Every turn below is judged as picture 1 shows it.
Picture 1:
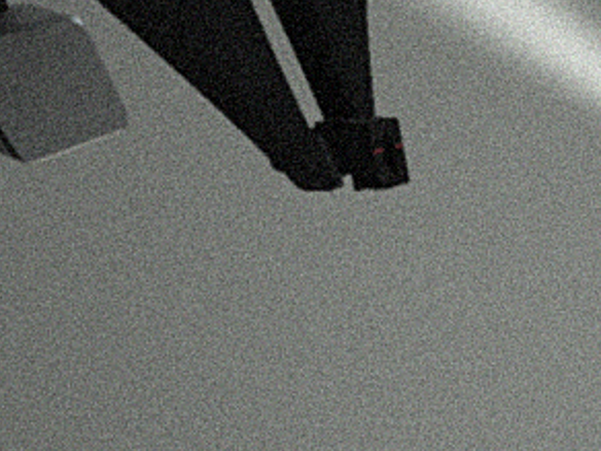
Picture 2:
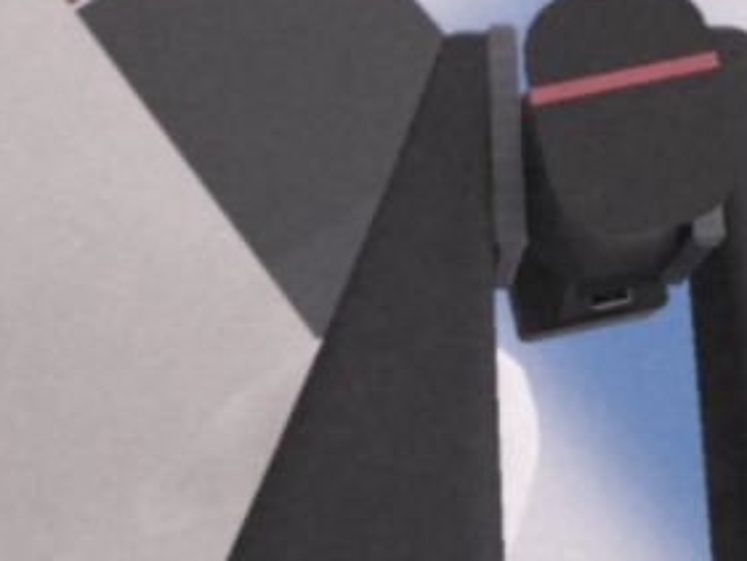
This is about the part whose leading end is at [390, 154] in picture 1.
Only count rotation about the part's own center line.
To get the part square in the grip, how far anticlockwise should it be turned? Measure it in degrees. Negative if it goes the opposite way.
+11
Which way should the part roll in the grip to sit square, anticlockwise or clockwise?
Anticlockwise
